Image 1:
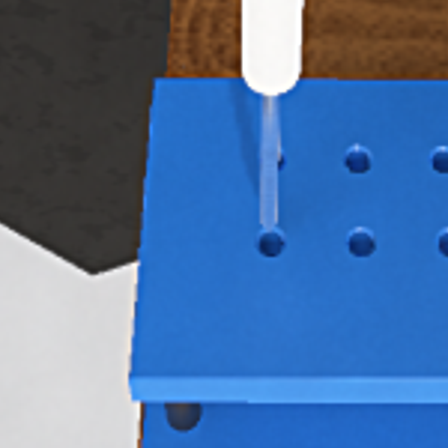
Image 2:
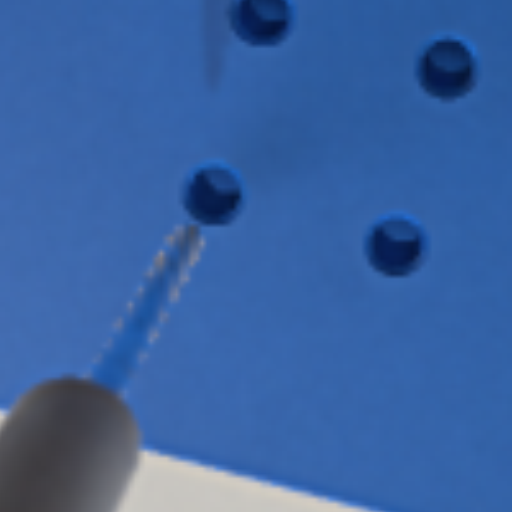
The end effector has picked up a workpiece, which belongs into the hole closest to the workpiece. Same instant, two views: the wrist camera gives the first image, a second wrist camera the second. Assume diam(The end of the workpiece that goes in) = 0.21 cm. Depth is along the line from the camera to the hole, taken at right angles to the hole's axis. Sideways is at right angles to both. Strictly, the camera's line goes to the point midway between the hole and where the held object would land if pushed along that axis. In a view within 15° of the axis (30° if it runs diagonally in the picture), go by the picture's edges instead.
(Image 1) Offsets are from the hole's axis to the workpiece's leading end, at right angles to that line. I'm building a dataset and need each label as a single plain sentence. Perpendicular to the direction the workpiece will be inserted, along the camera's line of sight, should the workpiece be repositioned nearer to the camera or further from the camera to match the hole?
It should be repositioned further from the camera.

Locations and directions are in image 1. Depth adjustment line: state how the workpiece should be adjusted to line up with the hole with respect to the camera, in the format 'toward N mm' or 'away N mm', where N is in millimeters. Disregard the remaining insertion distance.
away 1.1 mm

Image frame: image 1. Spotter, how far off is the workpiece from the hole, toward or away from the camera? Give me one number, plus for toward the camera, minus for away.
+1.1 mm
